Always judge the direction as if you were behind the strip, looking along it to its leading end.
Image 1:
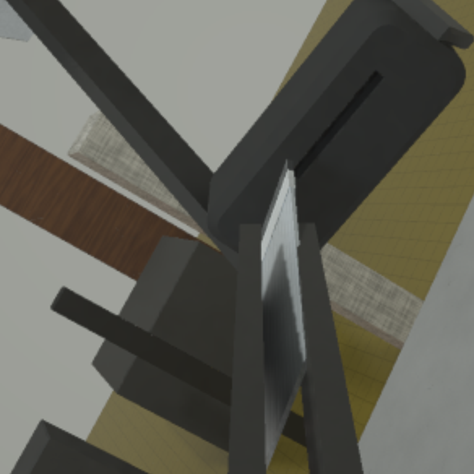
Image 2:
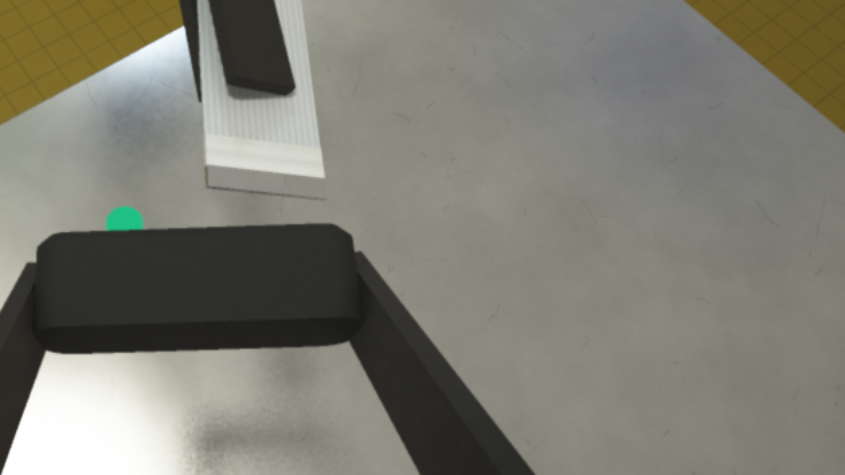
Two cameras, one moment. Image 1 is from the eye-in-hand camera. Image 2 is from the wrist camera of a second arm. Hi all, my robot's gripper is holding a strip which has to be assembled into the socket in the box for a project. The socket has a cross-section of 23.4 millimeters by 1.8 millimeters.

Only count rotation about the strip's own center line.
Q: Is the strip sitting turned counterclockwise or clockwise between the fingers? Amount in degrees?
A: 18° clockwise
